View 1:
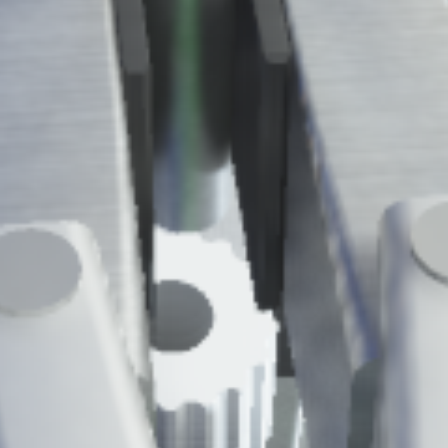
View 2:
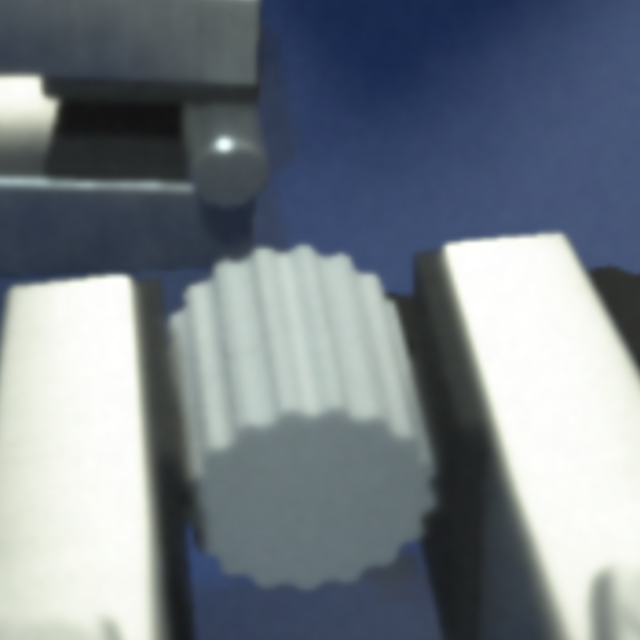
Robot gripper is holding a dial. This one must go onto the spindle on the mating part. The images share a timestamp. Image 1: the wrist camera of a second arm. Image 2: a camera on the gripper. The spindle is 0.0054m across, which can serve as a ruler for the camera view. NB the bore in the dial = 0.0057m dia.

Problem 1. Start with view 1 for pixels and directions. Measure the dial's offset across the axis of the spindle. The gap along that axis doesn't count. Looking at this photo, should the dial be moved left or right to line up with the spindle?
It should be moved right.
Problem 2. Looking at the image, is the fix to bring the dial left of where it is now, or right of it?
The fix is to bring it right.
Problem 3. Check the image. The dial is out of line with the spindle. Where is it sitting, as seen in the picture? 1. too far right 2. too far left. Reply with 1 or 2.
2
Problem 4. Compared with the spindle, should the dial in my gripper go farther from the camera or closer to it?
It should go closer to the camera.
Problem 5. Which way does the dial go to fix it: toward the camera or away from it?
Toward the camera, 1.6 mm.
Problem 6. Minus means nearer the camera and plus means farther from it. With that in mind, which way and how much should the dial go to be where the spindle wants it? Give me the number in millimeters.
-1.6 mm
